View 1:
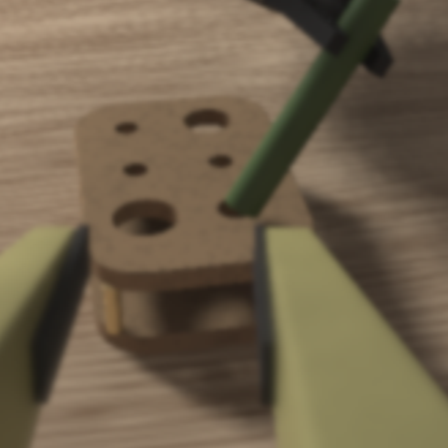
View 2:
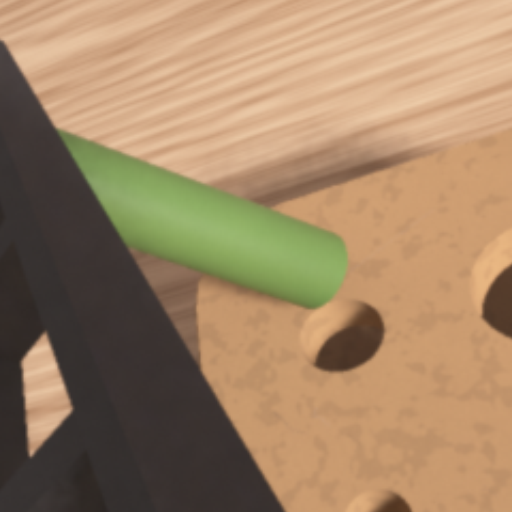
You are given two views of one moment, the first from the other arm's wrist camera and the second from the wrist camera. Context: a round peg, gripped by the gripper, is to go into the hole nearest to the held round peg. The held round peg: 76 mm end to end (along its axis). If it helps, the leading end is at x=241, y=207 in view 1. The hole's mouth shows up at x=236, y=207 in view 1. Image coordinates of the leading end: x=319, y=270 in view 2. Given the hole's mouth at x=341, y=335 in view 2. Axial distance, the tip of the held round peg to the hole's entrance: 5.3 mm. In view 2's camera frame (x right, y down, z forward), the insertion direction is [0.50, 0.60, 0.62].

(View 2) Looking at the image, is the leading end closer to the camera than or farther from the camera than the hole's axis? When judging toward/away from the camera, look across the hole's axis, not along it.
farther
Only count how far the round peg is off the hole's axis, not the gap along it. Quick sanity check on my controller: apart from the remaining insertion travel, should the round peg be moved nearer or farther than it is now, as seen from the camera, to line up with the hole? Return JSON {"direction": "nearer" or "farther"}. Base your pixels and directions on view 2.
{"direction": "nearer"}
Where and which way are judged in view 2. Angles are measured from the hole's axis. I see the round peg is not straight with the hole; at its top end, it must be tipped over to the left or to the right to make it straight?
It must be tipped to the right.
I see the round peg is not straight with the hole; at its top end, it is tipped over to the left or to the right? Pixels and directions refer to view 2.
It is tipped to the left.
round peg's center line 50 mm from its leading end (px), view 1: x=334, y=66
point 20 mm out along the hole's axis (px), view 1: x=236, y=150
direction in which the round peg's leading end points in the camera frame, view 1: [-0.51, 0.79, 0.34]
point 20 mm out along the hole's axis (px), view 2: x=292, y=251
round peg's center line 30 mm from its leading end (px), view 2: x=137, y=204
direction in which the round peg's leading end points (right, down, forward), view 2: [0.89, 0.30, 0.34]
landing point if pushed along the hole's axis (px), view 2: x=331, y=291
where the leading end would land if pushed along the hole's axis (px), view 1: x=241, y=222
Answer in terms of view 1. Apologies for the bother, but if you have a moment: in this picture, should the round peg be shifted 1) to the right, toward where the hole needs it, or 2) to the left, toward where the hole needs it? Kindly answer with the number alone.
2
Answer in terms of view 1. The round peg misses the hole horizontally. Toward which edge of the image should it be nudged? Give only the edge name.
left
